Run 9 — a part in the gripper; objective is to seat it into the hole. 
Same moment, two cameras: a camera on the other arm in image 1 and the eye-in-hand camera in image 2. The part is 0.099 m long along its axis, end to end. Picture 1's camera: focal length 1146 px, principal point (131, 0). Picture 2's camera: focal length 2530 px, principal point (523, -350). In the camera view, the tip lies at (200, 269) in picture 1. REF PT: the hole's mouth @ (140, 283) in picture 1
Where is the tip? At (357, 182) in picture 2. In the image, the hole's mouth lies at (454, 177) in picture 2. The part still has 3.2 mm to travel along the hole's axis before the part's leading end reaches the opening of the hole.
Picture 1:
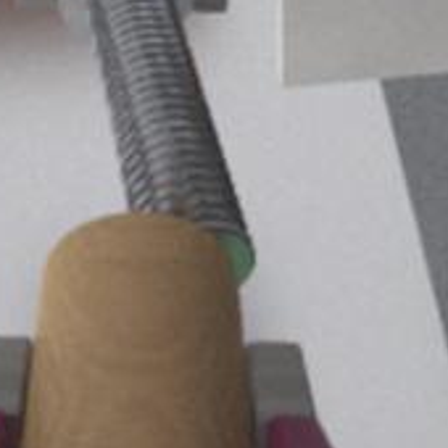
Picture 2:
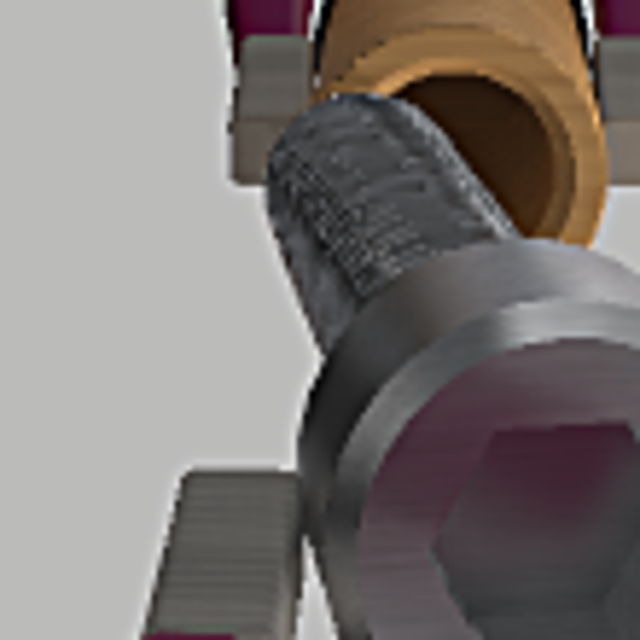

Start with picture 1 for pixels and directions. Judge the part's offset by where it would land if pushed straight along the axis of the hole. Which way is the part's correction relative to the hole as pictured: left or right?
Left
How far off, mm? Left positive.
-10 mm
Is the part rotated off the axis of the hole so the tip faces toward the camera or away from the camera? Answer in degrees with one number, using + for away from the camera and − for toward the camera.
2
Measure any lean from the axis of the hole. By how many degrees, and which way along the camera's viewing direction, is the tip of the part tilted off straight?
2° away from the camera
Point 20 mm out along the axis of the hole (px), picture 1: (141, 200)
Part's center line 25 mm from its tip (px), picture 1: (173, 167)
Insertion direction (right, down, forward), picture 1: [-0.02, 0.53, -0.85]
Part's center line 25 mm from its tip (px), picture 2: (393, 246)
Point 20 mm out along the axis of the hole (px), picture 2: (455, 233)
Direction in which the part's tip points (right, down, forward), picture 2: [-0.20, -0.03, 0.98]
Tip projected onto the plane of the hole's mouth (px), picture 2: (358, 174)
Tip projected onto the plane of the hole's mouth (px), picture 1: (201, 283)
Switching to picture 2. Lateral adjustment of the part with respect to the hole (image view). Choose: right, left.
Right
